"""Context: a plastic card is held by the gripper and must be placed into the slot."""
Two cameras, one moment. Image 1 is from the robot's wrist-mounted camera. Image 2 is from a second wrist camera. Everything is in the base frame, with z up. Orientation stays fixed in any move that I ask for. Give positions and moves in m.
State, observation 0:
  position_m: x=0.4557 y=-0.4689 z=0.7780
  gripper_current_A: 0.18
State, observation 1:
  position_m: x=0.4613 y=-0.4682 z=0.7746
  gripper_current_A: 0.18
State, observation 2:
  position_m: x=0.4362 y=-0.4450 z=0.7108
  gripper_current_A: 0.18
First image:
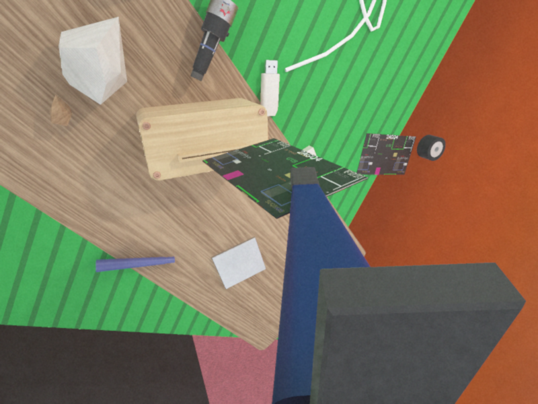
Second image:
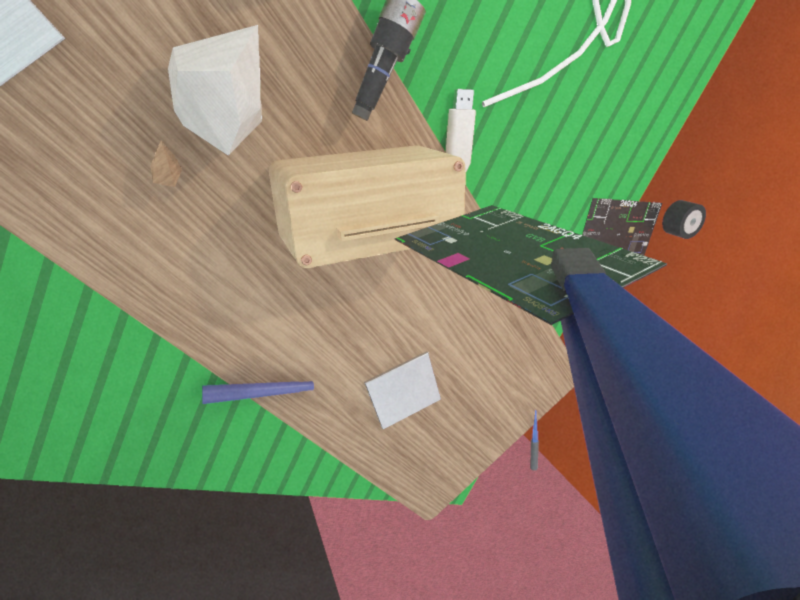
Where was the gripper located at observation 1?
x=0.4613 y=-0.4682 z=0.7746
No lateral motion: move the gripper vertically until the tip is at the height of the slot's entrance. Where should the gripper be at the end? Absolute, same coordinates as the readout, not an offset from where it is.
x=0.4362 y=-0.4450 z=0.6575
